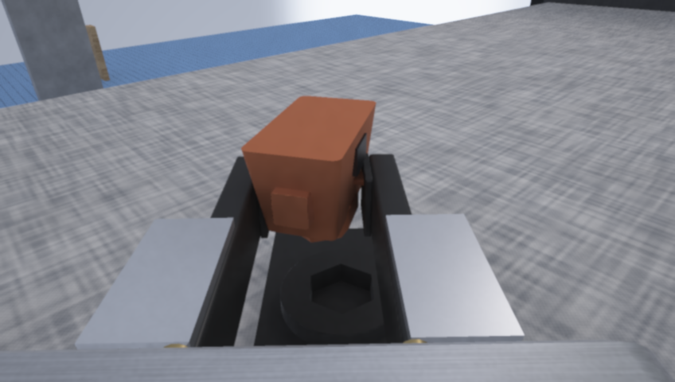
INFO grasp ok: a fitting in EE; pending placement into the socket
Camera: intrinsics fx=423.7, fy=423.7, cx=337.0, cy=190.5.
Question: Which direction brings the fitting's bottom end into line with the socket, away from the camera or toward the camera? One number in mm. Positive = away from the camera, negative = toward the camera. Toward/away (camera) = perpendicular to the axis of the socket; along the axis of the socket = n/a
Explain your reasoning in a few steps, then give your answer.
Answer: Leading end at (320, 225), socket at (341, 287)
Gap along the axis ≈ 29.6 mm
Pushed straight in, it lands at (323, 290)
Its miss has a component of 3.4 px toward the camera
Scale that way ≈ 1.86 px/mm
Offset = 3.4 / 1.86 = 1.8 mm
=> +1.8
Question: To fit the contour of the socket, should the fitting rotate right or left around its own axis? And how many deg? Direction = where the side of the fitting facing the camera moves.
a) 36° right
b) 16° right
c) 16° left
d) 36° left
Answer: b
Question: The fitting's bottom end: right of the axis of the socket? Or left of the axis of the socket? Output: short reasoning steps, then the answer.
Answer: Leading end at (320, 225), socket at (341, 287)
Gap along the axis ≈ 29.6 mm
Pushed straight in, it lands at (323, 290)
Its miss has a component of 18.3 px left
Scale that way ≈ 2.66 px/mm
Offset = 18.3 / 2.66 = 6.9 mm
=> left
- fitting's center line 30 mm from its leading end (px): (317, 143)
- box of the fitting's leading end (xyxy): [293, 210, 347, 241]
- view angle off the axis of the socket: 47°
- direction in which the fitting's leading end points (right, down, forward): [0.01, 0.87, 0.50]
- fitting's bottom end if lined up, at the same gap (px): (340, 222)
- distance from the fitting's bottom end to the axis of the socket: 7.1 mm
